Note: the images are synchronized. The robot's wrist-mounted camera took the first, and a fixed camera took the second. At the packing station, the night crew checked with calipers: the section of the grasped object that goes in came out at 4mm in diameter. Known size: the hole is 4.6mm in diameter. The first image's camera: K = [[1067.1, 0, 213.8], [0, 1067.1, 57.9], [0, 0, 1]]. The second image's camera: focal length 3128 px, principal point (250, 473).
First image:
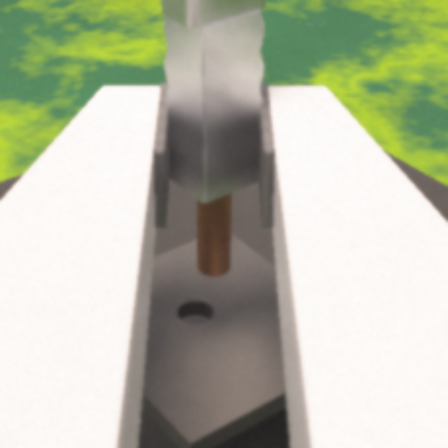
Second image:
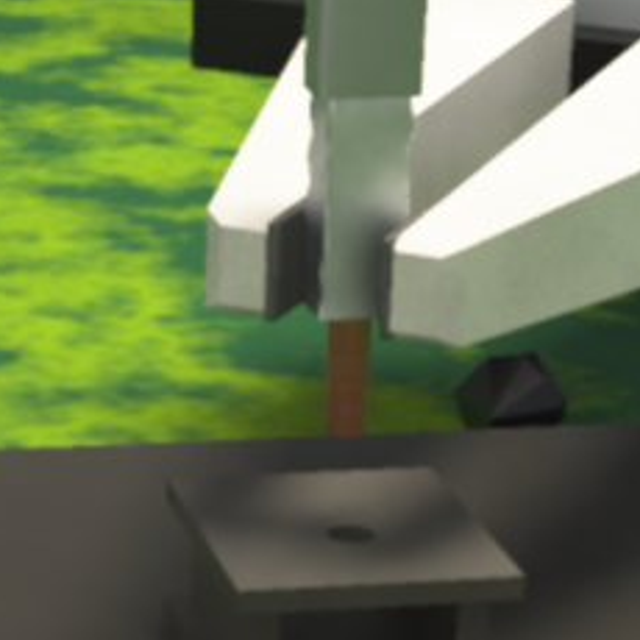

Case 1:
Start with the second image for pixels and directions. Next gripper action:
Shift the grasped object 1.1 mm right and 3.7 mm towards the camera. Then slide it straight in.
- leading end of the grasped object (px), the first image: (213, 266)
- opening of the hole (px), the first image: (195, 312)
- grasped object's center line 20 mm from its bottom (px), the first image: (213, 116)
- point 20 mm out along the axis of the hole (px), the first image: (194, 172)
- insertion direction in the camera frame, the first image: [0.00, 0.91, 0.42]
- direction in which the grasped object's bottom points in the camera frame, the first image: [0.00, 0.91, 0.42]
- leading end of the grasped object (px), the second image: (344, 430)
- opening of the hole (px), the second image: (351, 534)
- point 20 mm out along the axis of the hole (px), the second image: (361, 331)
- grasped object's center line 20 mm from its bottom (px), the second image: (355, 226)
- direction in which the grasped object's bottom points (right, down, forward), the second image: [-0.04, 0.94, 0.33]
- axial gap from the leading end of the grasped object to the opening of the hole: 9.0 mm
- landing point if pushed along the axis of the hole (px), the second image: (340, 520)
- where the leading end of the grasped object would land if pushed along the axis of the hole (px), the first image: (213, 328)
